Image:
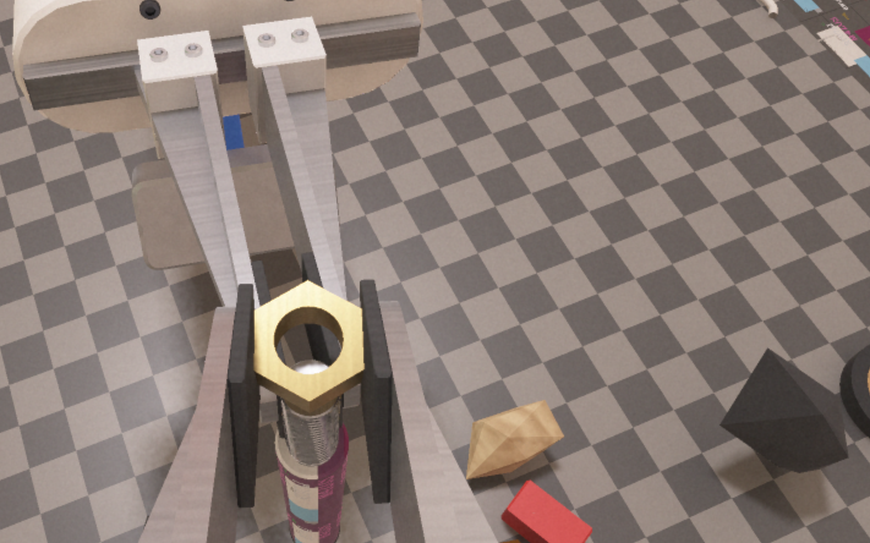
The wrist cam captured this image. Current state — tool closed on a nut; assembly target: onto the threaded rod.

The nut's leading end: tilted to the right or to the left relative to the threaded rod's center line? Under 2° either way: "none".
none
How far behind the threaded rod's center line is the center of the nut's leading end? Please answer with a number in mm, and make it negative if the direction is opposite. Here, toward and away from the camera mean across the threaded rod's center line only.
4.4
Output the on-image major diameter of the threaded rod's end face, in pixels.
61 px
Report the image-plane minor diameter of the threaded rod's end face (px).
58 px
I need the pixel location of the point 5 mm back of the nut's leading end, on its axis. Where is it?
(308, 345)
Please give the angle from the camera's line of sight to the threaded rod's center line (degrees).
18°
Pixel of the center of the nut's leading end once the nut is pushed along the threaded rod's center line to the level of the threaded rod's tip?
(309, 361)
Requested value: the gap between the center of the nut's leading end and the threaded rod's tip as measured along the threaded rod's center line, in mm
3.1 mm
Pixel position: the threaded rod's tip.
(310, 388)
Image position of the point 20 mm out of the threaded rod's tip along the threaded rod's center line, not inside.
(308, 341)
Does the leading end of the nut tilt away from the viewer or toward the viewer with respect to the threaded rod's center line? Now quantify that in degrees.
Away, 5°
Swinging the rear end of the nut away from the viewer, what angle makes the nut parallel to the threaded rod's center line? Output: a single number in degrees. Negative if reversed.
5
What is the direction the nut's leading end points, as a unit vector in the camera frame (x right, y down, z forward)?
[0.02, 0.38, 0.92]
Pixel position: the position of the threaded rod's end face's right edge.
(340, 387)
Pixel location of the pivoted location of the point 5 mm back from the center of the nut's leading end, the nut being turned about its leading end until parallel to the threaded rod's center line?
(308, 343)
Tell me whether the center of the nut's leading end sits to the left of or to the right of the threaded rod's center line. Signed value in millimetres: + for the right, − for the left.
0.0
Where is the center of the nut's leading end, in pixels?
(309, 354)
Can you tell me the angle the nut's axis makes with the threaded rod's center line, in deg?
5°
